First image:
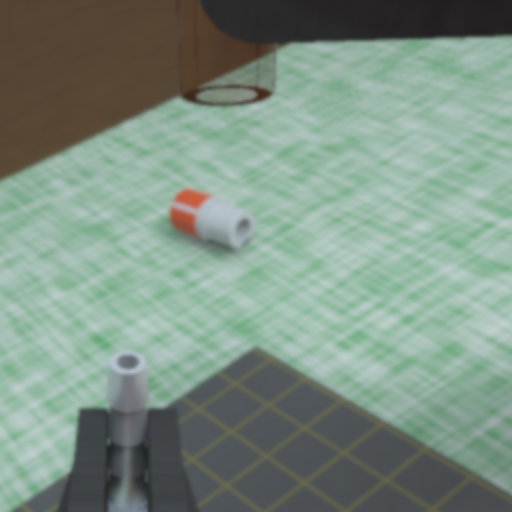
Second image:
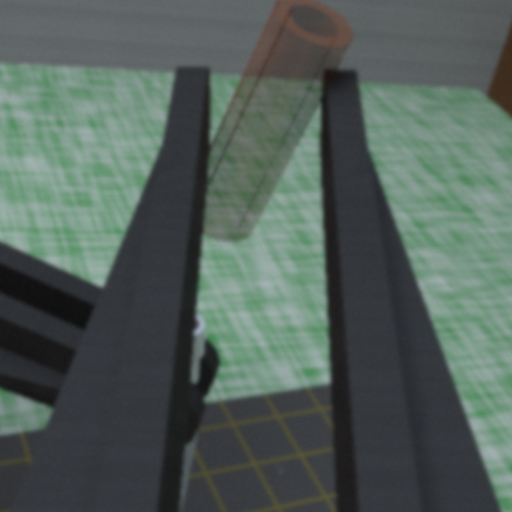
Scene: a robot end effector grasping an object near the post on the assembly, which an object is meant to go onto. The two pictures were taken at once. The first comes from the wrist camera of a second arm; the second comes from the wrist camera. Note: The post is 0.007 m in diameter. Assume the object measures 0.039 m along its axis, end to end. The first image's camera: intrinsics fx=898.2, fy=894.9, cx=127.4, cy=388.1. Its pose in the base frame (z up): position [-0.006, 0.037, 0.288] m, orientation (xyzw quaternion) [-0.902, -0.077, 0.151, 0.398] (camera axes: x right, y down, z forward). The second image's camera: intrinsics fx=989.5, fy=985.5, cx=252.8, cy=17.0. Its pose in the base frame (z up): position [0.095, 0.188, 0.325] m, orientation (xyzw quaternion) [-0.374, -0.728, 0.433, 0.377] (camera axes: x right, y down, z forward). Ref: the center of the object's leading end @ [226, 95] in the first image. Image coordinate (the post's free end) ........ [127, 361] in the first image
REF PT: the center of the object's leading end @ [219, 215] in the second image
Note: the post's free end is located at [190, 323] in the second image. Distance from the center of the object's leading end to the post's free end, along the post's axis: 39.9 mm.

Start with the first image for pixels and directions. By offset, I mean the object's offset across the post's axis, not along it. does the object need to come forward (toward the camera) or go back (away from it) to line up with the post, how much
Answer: forward, 3.7 mm
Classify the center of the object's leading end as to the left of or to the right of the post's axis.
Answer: Right
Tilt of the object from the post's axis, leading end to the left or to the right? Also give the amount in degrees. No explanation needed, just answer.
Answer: 4° right
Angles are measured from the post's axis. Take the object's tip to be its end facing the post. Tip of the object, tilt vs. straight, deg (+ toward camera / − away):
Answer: 11°
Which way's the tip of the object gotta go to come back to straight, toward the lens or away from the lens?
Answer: Away
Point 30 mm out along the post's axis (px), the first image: [127, 181]
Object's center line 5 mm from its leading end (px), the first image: [227, 52]
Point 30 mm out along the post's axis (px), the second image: [212, 207]
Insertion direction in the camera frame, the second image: [-0.16, 0.84, 0.53]
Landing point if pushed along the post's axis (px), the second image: [187, 378]
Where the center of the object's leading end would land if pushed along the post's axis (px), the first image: [207, 348]
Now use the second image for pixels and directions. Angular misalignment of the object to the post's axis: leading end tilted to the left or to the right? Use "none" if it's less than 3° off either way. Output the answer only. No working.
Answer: Left
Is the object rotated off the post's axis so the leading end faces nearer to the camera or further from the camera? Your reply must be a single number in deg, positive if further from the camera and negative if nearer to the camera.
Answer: -1
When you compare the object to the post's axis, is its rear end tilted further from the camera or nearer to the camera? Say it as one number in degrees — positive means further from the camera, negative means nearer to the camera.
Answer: +1
